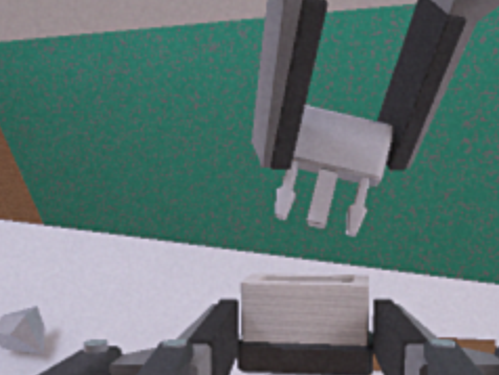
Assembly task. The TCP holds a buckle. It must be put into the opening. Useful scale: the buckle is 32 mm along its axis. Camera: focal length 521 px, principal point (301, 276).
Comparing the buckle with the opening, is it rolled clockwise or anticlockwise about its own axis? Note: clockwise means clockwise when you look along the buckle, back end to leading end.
anticlockwise
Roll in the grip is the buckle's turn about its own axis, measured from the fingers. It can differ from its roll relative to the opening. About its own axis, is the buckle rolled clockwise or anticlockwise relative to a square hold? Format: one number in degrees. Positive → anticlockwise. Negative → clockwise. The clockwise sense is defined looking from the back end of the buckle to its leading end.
-22
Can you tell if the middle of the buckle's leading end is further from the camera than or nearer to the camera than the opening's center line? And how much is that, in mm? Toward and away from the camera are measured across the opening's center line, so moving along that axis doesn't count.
Unclear from this view: somewhere between 4 mm nearer and 11 mm further. A closer look or another angle would help.
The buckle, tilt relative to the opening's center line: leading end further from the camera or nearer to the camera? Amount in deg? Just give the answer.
nearer, 14°
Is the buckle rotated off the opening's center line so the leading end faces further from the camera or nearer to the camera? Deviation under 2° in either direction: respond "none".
nearer
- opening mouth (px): (306, 279)
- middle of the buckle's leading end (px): (315, 225)
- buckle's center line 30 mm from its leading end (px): (340, 126)
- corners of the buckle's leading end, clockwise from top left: (275, 213), (356, 233), (354, 236), (276, 217)
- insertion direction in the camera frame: [0.00, 0.98, 0.18]
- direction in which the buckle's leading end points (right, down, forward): [-0.24, 0.97, -0.06]
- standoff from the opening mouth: 16 mm
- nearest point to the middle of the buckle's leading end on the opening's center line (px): (306, 225)
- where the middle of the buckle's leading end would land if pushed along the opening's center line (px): (315, 278)
